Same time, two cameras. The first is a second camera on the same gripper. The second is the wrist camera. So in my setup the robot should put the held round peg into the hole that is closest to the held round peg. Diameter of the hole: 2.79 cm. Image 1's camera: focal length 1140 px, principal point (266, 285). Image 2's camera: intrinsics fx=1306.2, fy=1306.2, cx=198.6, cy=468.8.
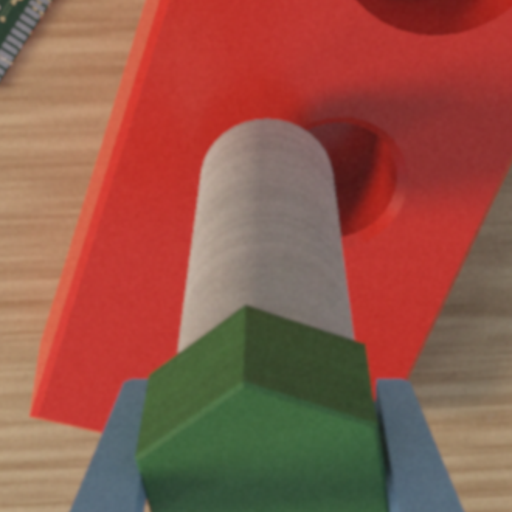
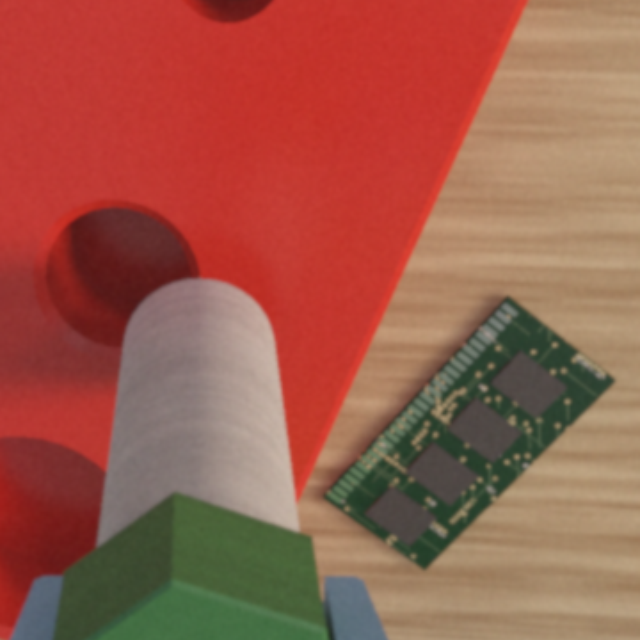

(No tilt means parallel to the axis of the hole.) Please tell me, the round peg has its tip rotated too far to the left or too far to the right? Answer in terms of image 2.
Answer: Too far to the left.

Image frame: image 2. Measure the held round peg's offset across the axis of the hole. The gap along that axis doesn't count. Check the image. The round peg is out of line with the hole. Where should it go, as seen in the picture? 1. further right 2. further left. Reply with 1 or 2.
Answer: 2

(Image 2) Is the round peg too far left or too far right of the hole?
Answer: right

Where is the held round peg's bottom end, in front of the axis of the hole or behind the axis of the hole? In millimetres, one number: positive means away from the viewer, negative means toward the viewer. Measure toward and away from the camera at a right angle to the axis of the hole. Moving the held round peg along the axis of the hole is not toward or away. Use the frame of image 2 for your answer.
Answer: 1.6

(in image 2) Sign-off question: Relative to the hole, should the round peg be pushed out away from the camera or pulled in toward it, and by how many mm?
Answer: In toward the camera, 1.6 mm

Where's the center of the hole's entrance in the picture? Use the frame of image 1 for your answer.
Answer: (336, 185)

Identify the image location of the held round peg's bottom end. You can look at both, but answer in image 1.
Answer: (266, 178)

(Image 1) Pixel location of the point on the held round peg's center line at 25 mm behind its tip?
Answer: (266, 229)

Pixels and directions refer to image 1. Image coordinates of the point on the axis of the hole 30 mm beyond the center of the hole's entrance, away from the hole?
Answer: (359, 245)

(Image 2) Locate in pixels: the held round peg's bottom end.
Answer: (199, 346)

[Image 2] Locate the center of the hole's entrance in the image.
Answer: (116, 282)

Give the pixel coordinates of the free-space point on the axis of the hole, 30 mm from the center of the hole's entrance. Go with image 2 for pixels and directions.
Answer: (89, 342)

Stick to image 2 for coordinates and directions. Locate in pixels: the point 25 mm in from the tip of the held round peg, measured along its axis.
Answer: (199, 405)

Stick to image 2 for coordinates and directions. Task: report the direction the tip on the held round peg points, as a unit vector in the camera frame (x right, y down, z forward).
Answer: [0.00, -0.47, 0.88]

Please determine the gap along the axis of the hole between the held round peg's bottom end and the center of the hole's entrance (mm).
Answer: 12.0

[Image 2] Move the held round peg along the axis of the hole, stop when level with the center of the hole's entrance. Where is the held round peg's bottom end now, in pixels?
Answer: (205, 322)

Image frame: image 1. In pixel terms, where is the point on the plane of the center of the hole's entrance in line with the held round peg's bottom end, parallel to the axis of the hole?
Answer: (261, 156)

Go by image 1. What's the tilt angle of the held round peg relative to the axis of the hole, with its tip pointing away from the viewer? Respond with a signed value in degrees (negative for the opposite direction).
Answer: 2

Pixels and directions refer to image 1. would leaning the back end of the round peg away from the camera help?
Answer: yes
